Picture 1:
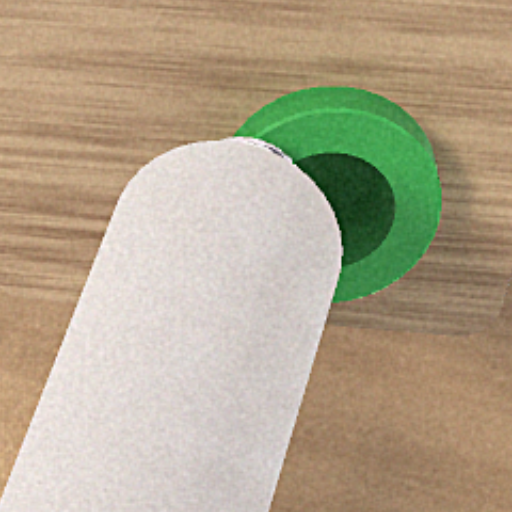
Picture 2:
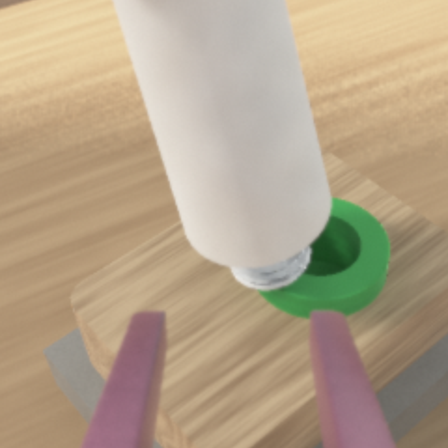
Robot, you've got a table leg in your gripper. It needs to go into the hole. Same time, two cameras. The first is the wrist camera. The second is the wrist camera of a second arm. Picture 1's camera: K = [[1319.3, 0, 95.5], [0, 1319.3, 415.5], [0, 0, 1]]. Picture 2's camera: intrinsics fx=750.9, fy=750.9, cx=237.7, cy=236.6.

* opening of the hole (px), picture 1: (327,212)
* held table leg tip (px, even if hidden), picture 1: (243,194)
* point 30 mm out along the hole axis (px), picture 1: (340,356)
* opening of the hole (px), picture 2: (319,243)
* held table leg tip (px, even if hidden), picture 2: (269,258)
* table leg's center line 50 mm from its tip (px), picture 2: (211,43)
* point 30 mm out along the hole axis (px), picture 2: (325,123)
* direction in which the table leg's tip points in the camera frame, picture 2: [0.20, 0.62, 0.76]
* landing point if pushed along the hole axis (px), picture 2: (269,264)
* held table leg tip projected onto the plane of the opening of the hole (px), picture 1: (243,187)

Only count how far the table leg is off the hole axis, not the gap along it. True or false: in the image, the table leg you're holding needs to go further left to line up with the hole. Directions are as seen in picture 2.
False

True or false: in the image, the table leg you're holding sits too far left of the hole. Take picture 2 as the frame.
True

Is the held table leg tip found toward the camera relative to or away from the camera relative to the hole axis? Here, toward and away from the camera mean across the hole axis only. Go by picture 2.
toward

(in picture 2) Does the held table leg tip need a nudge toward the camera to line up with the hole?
no

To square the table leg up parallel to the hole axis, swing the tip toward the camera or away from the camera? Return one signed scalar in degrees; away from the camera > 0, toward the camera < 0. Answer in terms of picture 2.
-4

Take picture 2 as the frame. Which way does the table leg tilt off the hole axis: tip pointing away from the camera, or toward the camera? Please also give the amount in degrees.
away, 4 degrees

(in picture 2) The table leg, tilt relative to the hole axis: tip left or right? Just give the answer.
right

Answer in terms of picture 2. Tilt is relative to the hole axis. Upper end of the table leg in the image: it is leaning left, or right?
left
